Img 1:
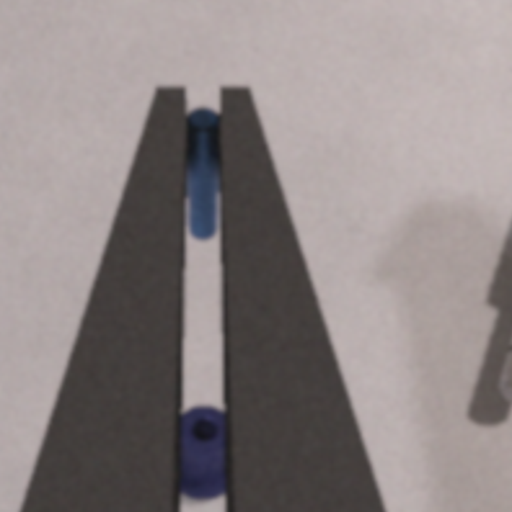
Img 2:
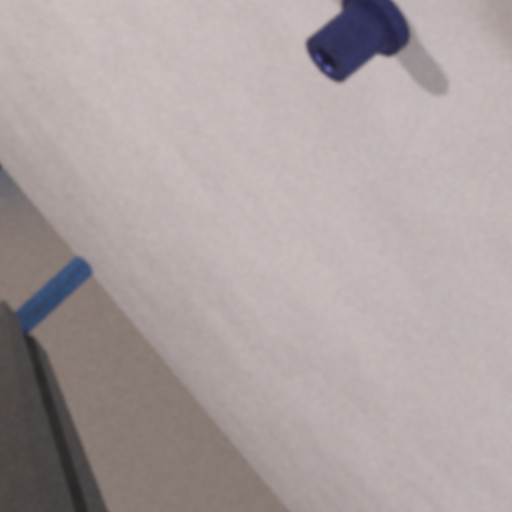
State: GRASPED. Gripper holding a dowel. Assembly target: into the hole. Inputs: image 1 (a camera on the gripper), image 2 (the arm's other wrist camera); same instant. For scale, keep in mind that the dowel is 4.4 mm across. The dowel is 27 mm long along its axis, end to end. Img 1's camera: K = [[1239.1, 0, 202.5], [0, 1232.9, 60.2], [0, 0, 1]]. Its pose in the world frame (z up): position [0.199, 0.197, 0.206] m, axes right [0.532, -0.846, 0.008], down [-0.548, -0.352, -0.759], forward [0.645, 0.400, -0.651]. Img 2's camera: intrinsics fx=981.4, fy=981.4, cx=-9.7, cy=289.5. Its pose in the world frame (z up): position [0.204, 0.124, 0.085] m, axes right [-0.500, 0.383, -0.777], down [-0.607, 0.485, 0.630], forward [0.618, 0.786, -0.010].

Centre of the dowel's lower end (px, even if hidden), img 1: [203, 230]
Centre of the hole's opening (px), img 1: [204, 428]
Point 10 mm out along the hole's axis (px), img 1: [204, 396]
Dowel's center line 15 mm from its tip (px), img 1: [203, 170]
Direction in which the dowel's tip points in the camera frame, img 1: [0.00, 0.66, 0.75]
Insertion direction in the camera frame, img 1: [-0.01, 0.76, 0.65]
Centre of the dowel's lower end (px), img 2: [86, 263]
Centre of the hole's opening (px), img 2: [325, 60]
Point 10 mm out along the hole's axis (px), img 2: [281, 96]
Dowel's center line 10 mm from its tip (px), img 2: [44, 302]
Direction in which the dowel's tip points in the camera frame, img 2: [0.73, -0.67, 0.14]
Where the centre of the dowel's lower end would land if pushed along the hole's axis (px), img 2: [332, 63]
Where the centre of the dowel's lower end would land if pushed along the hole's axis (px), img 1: [200, 437]
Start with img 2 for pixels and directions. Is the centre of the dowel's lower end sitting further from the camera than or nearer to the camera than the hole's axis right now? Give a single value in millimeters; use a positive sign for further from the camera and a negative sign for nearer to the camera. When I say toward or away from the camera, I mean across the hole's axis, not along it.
-1.4
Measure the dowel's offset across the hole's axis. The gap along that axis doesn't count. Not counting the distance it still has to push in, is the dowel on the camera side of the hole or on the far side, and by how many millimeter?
On the camera side, 1.4 mm.
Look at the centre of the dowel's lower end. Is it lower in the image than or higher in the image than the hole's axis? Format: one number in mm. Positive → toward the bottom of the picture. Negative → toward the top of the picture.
1.2
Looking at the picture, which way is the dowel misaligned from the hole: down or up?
Down
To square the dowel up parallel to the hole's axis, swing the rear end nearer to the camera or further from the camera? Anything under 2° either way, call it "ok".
Further
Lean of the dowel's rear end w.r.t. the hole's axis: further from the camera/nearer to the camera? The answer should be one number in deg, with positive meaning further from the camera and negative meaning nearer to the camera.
-7.4
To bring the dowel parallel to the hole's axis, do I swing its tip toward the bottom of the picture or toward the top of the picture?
Down
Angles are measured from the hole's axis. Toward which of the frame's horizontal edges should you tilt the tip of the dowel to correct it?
Toward the bottom edge
